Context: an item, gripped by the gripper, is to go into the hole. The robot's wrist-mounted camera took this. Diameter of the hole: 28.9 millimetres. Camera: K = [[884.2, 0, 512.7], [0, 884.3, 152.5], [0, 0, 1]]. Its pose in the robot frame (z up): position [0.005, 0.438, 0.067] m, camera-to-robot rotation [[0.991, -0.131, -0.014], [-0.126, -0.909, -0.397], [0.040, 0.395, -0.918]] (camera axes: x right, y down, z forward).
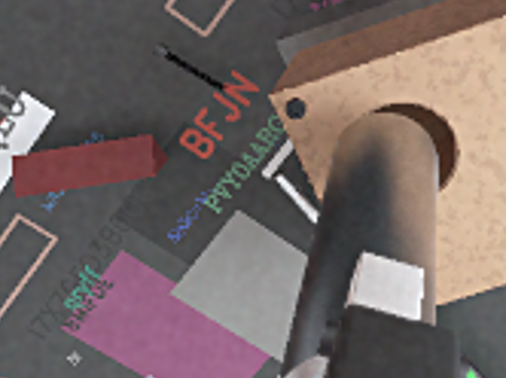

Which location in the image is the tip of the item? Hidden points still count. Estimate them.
(385, 156)
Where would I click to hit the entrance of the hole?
(404, 153)
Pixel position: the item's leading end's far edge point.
(378, 193)
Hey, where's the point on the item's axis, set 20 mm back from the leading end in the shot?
(381, 192)
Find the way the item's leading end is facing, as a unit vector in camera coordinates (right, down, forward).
[-0.07, -0.45, 0.89]
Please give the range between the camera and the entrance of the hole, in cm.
24.7 cm
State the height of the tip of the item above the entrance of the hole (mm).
6.1 mm
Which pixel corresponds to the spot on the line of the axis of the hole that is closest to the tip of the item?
(402, 162)
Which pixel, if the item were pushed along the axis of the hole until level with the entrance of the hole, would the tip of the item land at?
(387, 147)
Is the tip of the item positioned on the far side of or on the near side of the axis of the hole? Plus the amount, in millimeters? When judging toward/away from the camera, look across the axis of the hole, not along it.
near side, 0.7 mm
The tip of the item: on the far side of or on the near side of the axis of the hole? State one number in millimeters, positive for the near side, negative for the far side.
0.7
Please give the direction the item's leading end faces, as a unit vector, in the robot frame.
[-0.03, 0.06, -1.00]
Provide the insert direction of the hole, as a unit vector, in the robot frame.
[0.00, 0.00, -1.00]
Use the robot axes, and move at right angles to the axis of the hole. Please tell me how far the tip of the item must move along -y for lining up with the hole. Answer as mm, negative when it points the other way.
2.4
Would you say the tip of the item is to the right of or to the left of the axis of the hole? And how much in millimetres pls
left, 4.7 mm
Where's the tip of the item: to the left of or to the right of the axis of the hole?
left
